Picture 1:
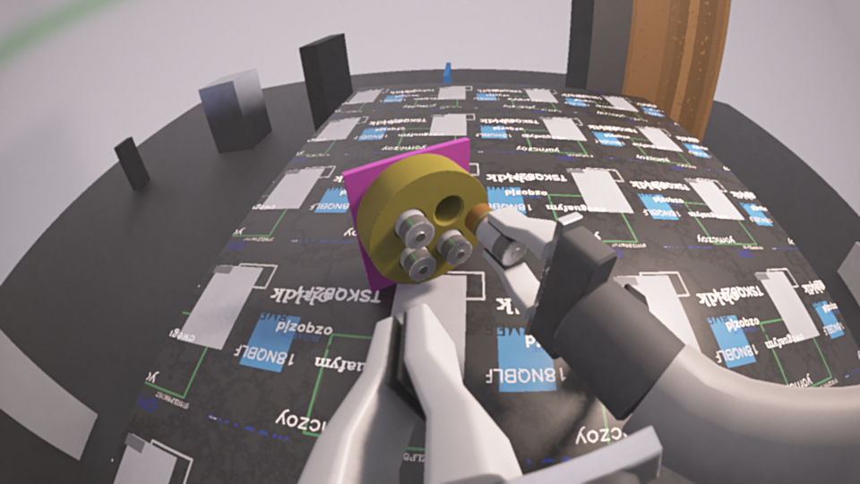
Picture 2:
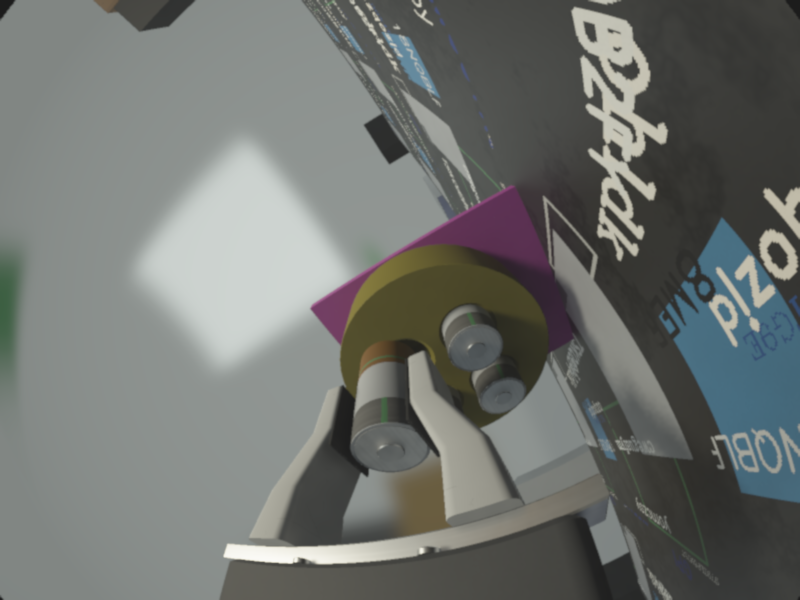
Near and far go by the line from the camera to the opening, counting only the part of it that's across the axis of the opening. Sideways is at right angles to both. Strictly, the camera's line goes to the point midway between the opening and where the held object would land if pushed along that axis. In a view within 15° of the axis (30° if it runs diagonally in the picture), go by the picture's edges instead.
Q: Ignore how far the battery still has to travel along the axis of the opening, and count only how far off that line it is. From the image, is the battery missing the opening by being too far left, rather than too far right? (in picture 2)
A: Yes
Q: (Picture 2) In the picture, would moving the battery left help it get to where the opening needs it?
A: No
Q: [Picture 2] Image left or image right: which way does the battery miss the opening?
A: Image left
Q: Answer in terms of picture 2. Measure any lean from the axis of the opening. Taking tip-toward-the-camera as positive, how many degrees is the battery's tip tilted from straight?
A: -2.6 degrees
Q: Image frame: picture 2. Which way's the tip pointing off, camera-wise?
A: Away from the camera.
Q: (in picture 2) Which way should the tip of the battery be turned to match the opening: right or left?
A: Right
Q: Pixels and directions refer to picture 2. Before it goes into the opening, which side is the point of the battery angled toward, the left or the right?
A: It's angled toward the left.
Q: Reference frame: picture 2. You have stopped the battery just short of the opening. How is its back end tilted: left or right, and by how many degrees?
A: Right, 1.5°
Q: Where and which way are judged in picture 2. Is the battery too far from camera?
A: No
